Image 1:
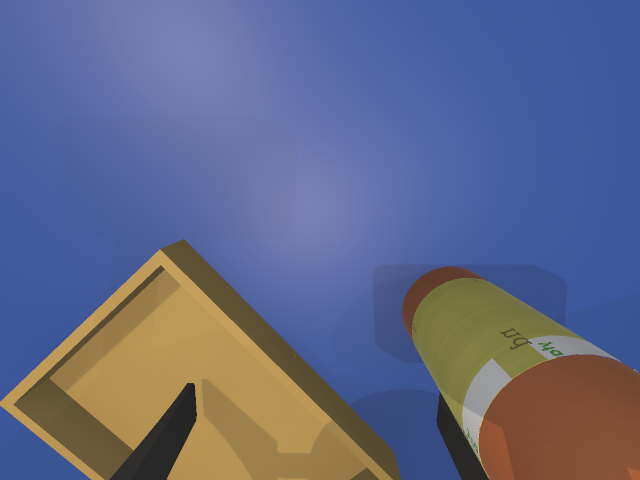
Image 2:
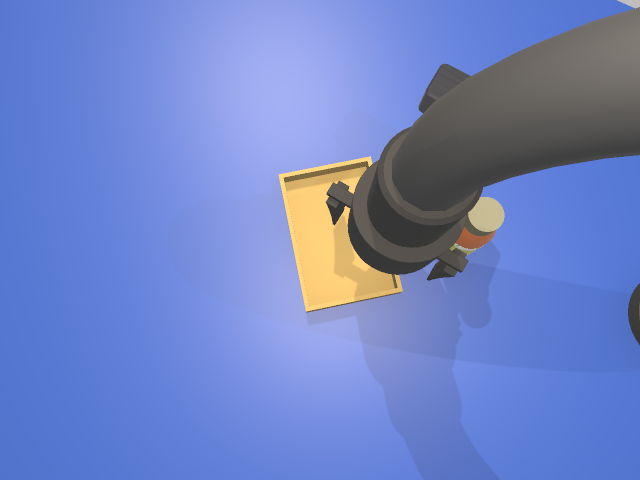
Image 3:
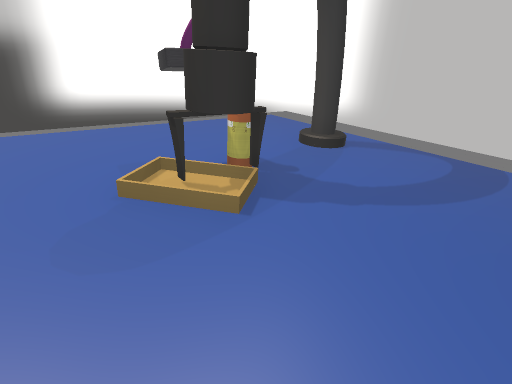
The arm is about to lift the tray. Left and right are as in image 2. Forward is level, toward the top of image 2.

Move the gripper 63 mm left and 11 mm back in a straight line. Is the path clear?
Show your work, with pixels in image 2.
Path of the gripper's tip: [384, 244] to [319, 255]
Height above the table: 9 mm to 9 mm
After 27 mm, a finger hits the tray at [400, 283].
Answer: No
